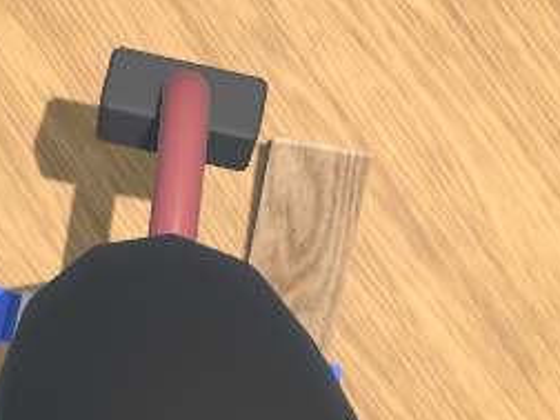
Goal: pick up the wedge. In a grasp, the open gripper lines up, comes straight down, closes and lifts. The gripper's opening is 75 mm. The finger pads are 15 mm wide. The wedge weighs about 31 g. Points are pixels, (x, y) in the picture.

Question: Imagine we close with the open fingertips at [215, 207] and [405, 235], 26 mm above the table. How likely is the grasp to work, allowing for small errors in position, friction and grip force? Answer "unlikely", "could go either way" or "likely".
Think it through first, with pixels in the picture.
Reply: Way in: clear.
Between the pads: nothing. They close 4 mm short of it.
Answer: unlikely
